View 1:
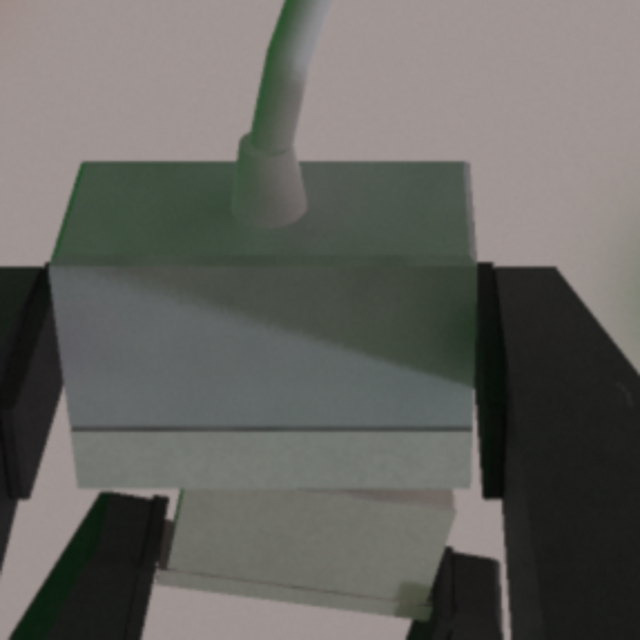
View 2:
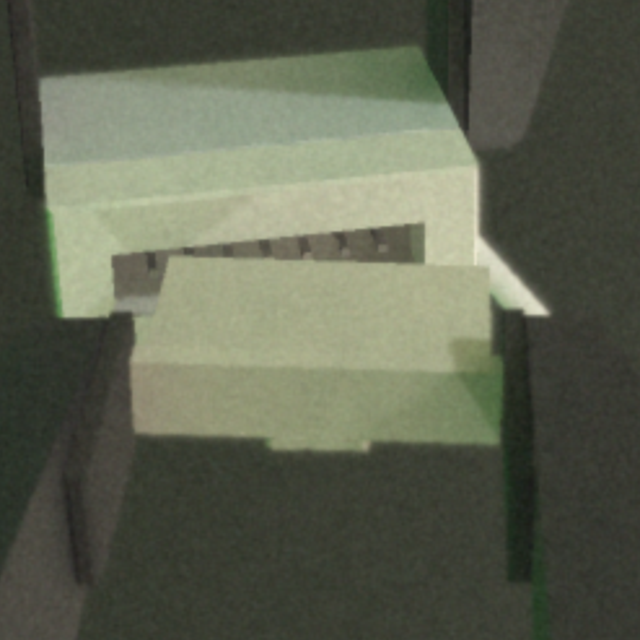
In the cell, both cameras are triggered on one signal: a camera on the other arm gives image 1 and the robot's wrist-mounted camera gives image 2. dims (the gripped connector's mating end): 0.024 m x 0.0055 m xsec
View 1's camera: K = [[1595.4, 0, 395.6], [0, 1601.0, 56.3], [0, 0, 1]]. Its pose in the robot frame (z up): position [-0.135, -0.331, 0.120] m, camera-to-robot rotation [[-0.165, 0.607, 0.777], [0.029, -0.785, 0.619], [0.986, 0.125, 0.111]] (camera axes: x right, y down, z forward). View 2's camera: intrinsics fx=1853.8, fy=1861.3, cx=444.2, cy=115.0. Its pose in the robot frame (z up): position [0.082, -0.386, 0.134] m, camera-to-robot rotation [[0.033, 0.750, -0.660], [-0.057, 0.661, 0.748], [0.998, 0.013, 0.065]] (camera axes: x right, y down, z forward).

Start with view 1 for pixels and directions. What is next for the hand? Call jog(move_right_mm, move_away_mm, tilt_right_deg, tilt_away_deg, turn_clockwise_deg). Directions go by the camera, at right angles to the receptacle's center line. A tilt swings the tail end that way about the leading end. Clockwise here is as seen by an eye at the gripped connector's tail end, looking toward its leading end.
jog(-3.9, 0.4, 13, -2, -2)

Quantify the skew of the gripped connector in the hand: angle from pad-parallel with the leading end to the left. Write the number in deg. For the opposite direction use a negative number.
0

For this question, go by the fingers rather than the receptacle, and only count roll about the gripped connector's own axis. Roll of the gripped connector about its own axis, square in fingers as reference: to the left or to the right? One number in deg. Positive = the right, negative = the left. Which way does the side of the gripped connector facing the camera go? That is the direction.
2
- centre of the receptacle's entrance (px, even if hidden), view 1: [279, 432]
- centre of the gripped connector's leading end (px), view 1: [324, 467]
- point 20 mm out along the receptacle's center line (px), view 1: [287, 594]
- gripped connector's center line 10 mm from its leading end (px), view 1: [303, 545]
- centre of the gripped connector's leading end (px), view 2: [329, 290]
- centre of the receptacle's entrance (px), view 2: [271, 270]
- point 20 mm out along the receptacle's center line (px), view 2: [310, 419]
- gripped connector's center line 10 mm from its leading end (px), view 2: [320, 367]
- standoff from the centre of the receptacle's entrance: 4.0 mm
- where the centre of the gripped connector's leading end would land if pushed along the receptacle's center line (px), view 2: [321, 263]
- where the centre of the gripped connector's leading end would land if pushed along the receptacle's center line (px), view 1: [323, 433]

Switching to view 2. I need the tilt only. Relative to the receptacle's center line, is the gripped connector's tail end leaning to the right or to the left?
left
